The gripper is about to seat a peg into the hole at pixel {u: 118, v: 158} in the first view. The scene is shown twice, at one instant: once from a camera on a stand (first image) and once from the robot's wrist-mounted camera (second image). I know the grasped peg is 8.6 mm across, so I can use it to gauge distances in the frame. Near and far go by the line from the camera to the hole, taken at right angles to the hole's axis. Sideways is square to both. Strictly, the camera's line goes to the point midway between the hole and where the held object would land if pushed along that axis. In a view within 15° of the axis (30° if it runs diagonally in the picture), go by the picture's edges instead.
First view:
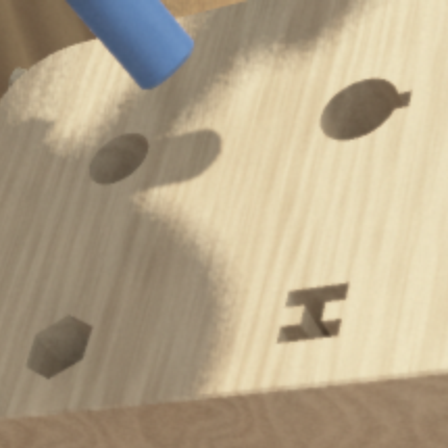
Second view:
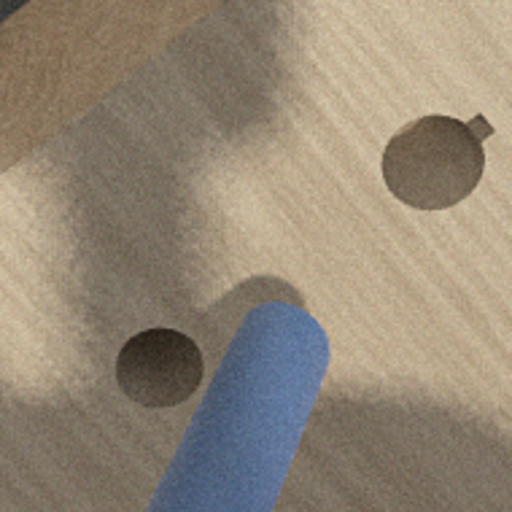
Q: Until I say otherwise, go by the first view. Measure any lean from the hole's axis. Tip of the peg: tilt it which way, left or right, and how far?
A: 7° to the left
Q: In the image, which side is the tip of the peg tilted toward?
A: Right
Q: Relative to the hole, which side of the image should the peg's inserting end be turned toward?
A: Left
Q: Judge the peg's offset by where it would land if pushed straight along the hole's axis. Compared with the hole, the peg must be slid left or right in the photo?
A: Left
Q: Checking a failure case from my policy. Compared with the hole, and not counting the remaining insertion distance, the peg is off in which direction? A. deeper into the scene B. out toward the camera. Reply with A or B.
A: B
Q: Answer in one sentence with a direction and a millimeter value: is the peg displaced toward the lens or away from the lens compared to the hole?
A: It is displaced 7.4 mm toward the lens.
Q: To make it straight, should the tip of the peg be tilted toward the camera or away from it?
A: The tip should be tilted 23° away from the camera.
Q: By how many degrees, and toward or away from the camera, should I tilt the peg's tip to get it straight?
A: 23 degrees, away from the camera.
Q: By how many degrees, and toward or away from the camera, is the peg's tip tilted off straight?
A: 23 degrees, toward the camera.
